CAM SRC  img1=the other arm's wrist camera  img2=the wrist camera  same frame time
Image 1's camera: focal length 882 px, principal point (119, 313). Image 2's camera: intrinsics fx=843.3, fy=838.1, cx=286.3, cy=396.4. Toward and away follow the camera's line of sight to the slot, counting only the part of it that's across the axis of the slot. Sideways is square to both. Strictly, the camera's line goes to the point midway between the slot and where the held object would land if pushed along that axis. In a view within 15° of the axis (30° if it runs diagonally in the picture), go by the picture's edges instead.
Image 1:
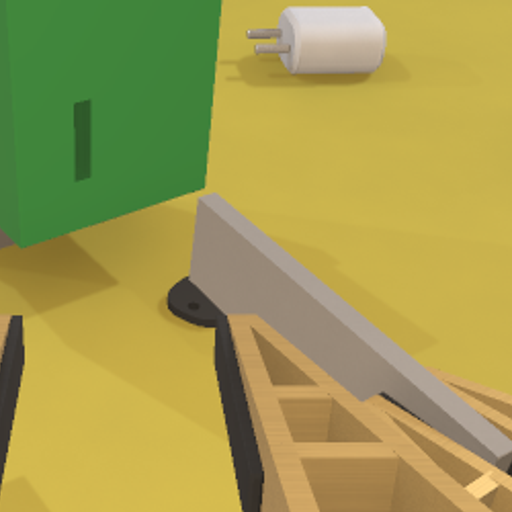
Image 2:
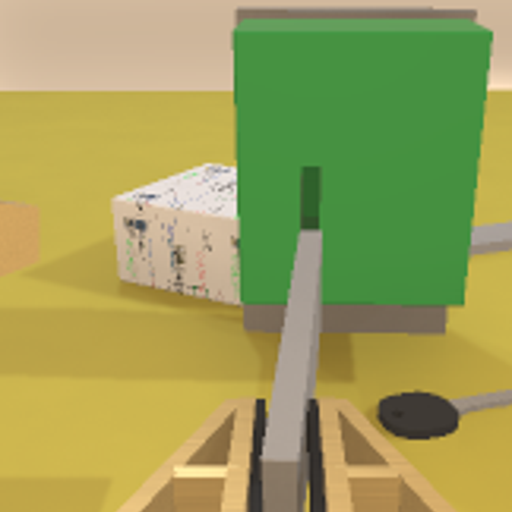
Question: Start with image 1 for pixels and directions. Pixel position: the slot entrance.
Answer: (82, 141)
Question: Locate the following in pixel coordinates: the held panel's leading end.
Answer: (201, 236)
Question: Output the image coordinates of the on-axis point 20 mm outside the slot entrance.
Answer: (121, 171)
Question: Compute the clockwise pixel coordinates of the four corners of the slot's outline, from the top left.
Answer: (73, 103), (91, 98), (91, 177), (75, 182)
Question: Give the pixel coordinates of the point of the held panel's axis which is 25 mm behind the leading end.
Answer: (264, 294)
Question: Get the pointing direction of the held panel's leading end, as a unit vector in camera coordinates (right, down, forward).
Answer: [-0.50, -0.57, 0.65]
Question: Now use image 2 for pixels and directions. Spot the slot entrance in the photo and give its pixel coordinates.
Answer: (310, 209)
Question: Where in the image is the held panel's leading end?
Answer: (310, 280)
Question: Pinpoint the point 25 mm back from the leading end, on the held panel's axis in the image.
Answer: (304, 328)
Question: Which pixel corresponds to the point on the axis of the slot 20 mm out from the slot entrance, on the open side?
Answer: (310, 230)
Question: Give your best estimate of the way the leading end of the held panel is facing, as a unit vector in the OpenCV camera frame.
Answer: [0.07, -0.51, 0.86]
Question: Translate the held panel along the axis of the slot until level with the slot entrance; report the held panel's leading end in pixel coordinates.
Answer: (311, 212)
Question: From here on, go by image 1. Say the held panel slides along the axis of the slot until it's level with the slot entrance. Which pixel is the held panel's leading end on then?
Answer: (83, 144)
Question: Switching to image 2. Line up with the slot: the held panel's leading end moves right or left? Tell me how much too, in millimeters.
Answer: 0.2 mm left
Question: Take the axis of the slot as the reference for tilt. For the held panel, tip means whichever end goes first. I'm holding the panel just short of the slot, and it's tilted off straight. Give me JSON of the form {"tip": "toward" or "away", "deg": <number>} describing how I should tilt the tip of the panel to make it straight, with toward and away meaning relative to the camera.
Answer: {"tip": "away", "deg": 2}
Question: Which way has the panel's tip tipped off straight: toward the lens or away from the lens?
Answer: Toward the lens, by 2°.
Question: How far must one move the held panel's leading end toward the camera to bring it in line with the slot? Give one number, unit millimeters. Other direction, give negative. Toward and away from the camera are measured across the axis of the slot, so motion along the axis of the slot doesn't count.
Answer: +0.9
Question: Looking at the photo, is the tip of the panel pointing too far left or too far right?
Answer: It's pointing too far right.
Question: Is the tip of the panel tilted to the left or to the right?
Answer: The tip is tilted to the right.
